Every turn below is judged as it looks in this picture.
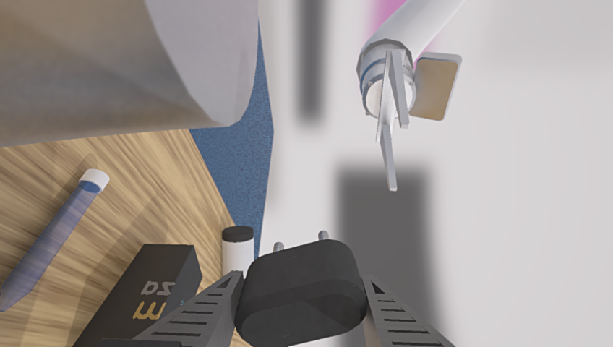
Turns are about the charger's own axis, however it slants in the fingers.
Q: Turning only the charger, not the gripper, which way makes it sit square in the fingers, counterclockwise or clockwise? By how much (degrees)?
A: Clockwise, 17°
